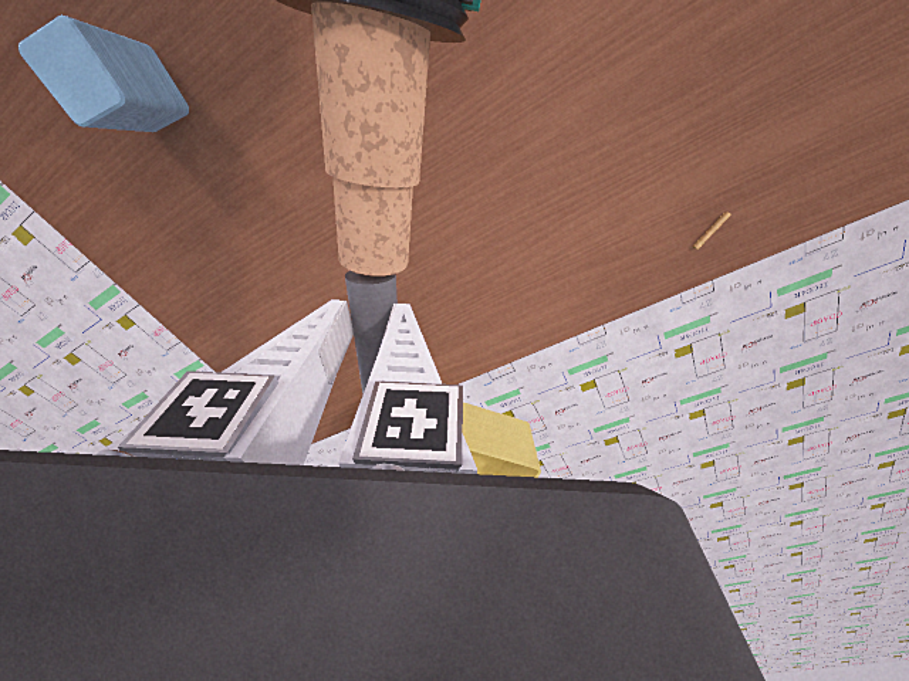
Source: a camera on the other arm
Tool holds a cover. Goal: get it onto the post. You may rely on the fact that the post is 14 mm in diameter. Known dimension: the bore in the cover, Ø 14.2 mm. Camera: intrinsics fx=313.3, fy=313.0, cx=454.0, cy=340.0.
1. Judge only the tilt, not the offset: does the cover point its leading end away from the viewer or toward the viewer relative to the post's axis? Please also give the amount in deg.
away, 6°

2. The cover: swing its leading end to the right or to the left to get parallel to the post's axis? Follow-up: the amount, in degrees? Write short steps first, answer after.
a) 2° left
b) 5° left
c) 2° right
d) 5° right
Leading end at [374, 261]
30 mm back along its center line: [374, 132]
If it were straight, that would be at [361, 130]
The difference has a component of 11.8 px to the right
At about 4.66 px/mm, that's 11.8 / 4.66 = 2.5 mm
Its tail end leans asin(2.5 / 30) = 5° that way, so its leading end points to the left
Answer: d

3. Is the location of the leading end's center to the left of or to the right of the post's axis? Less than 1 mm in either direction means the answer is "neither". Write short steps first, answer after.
Leading end at [374, 261], post at [370, 274]
Gap along the axis ≈ 3.8 mm
Pushed straight on, it lands at [375, 274]
Its miss has a component of 4.9 px to the right
Scale that way ≈ 3.65 px/mm
Offset = 4.9 / 3.65 = 1.3 mm
Answer: right
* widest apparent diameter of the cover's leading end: 69 px
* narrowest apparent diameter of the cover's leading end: 28 px
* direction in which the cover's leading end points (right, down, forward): [-0.15, 0.79, 0.60]
